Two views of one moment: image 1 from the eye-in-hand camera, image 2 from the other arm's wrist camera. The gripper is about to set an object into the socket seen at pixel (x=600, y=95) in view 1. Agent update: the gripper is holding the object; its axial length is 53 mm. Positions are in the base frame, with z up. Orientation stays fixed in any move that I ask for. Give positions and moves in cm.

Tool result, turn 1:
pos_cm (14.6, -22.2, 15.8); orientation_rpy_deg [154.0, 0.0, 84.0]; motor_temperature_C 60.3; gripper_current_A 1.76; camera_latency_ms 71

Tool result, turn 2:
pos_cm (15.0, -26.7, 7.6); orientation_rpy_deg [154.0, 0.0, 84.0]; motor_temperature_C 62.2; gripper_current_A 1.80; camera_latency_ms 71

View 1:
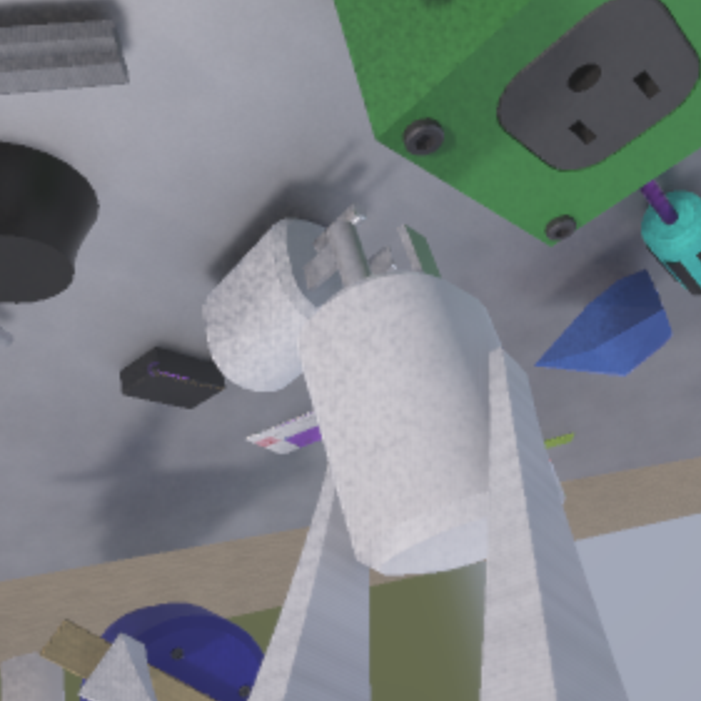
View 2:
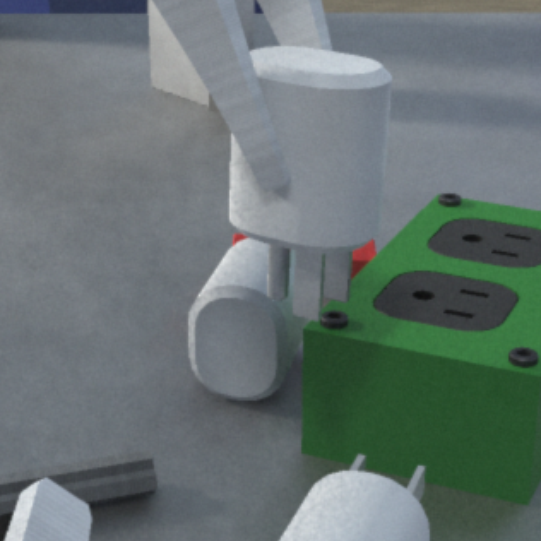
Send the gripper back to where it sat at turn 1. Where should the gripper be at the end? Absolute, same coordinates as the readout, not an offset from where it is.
(14.6, -22.2, 15.8)

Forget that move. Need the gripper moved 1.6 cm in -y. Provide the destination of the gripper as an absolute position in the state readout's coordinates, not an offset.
(15.0, -28.3, 7.6)

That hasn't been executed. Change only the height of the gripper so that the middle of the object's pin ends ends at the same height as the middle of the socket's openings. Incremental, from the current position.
(0.0, 0.0, -1.2)
